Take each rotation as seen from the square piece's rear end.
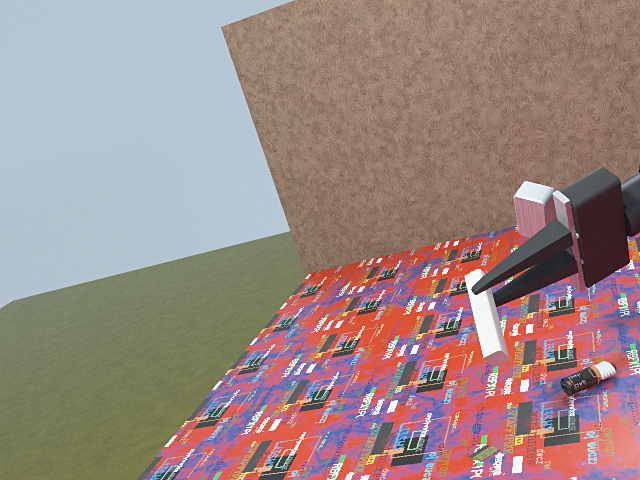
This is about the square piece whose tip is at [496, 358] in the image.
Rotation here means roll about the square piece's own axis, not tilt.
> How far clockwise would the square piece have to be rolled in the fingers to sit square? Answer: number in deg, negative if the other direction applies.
-20

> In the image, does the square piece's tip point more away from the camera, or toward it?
Toward

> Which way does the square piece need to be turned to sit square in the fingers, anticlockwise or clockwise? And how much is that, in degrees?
20 deg anticlockwise
